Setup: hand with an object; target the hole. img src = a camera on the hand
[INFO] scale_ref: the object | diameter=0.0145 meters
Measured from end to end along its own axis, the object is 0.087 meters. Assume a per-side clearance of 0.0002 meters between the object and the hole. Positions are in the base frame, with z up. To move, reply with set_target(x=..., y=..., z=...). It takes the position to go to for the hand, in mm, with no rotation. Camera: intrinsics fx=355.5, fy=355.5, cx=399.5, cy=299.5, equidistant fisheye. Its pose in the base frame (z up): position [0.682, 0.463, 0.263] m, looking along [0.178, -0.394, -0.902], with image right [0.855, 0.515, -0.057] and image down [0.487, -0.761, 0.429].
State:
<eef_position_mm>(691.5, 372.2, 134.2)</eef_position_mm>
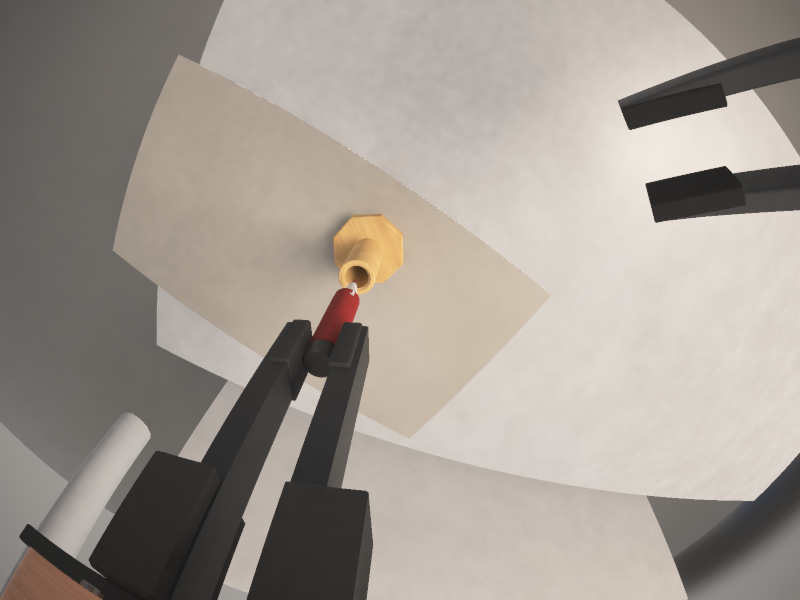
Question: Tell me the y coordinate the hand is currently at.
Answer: 372.2 mm
